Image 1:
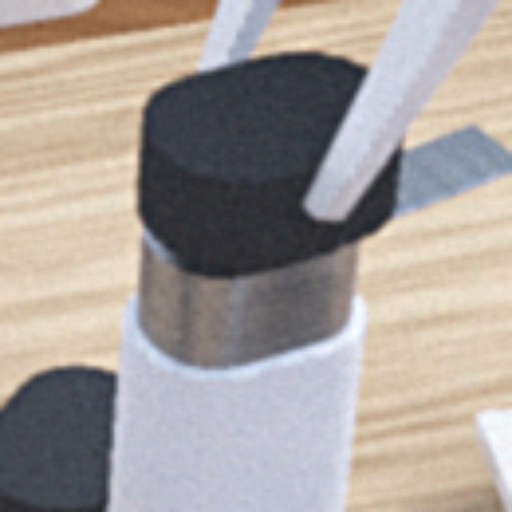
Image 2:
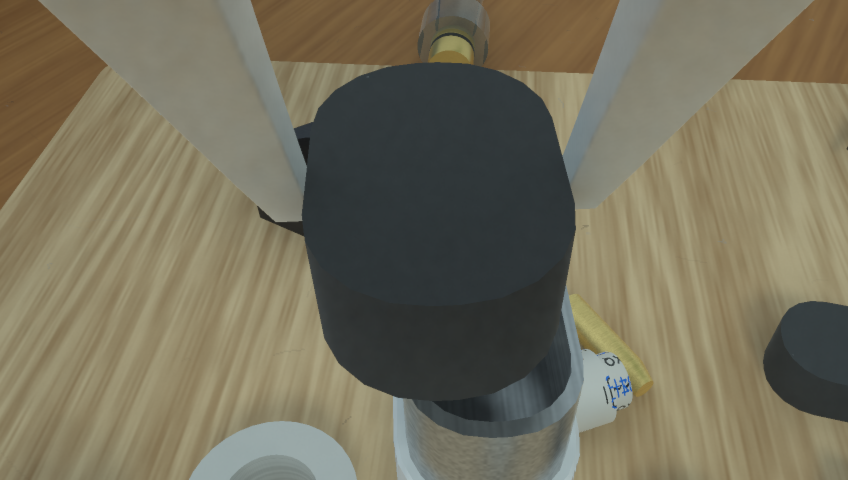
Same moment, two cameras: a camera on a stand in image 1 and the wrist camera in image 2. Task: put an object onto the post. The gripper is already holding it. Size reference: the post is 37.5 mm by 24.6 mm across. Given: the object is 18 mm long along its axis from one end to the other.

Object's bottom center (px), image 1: x=265, y=203
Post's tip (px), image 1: x=252, y=222
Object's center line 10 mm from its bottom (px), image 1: x=270, y=153
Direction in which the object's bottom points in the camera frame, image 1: [-0.01, 0.87, 0.50]
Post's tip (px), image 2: x=486, y=318
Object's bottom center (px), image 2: x=436, y=263
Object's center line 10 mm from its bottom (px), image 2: x=435, y=209
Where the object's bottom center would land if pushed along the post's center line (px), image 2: x=437, y=306
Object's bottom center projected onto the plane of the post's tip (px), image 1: x=261, y=249

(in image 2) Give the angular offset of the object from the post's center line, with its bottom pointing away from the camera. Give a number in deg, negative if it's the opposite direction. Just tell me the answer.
0

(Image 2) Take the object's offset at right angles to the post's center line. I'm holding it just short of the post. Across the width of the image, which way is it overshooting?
To the left.

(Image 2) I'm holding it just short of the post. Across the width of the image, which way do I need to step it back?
To the right.

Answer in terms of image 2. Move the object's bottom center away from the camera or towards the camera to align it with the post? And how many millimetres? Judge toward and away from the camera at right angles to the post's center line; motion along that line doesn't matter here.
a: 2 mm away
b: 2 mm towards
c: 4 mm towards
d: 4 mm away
b
